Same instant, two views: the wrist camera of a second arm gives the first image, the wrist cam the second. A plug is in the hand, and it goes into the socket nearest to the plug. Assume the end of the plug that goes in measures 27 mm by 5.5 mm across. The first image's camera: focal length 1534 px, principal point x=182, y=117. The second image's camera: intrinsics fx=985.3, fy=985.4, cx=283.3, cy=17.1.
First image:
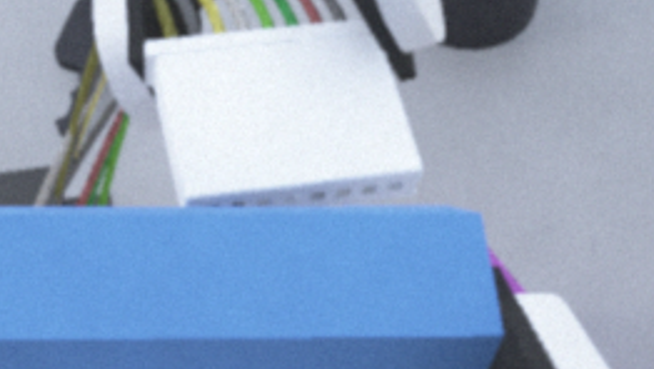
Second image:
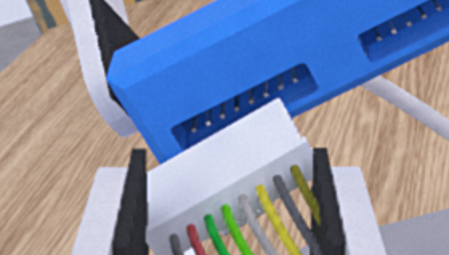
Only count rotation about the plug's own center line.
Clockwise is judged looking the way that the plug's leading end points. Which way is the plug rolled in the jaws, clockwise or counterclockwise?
Counterclockwise
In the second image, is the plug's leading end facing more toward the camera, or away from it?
Away
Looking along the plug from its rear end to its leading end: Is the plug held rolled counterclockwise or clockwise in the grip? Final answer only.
Counterclockwise
